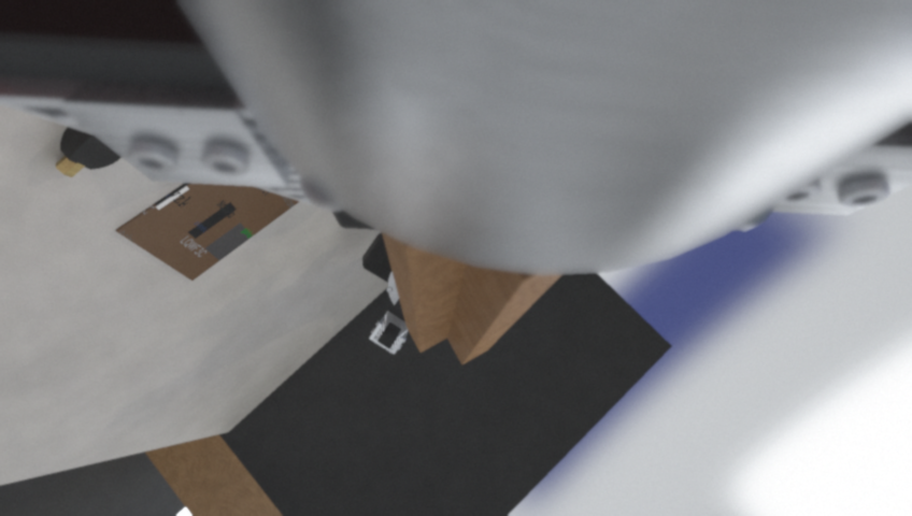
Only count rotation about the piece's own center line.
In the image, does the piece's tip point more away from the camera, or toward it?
away
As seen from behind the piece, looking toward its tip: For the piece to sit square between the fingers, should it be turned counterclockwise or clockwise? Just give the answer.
clockwise
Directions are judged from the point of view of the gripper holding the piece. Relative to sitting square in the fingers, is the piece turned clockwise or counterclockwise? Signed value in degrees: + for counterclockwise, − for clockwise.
31.4
